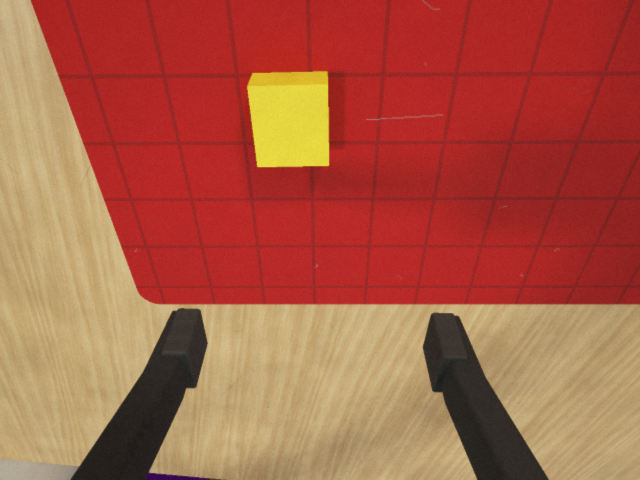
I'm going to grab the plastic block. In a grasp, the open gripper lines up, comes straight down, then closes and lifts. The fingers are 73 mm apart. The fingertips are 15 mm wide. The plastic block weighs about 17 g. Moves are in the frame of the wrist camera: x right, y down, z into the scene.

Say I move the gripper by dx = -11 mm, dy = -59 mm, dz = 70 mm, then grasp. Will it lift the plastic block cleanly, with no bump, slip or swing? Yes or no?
No
